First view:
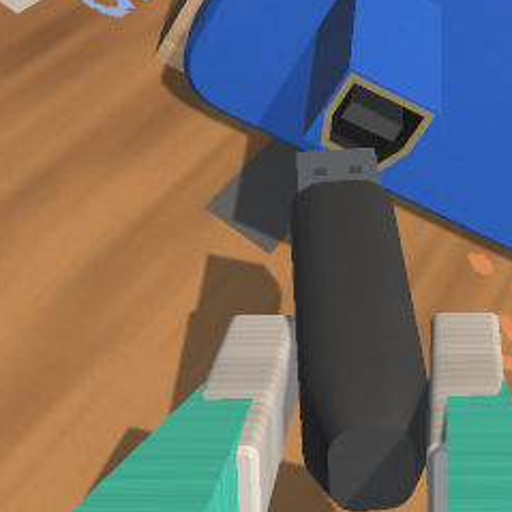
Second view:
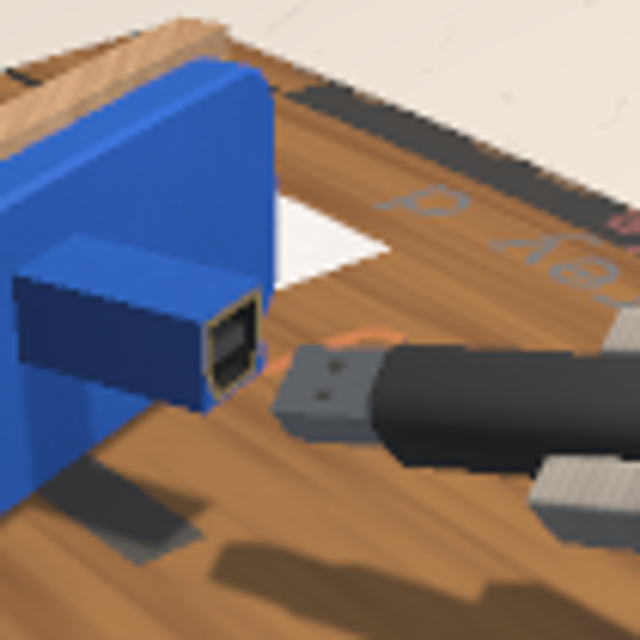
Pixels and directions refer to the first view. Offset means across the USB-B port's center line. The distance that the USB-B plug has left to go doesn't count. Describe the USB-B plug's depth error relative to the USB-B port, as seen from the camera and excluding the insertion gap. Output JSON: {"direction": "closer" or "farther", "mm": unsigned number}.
{"direction": "farther", "mm": 0.9}
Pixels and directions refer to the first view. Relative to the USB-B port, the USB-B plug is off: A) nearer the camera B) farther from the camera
B
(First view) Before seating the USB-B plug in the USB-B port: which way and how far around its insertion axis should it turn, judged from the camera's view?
clockwise 31°
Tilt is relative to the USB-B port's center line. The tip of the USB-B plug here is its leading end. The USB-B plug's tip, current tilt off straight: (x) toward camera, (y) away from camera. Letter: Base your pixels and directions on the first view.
y
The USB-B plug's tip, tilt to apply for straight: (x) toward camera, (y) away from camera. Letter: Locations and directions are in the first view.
x
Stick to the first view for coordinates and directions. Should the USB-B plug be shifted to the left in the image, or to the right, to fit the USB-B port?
It should be shifted to the right.
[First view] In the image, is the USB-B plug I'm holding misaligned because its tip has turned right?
No
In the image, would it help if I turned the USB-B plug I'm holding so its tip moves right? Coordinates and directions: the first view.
Yes
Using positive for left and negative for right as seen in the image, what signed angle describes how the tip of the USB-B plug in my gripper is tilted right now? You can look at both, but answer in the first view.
5°
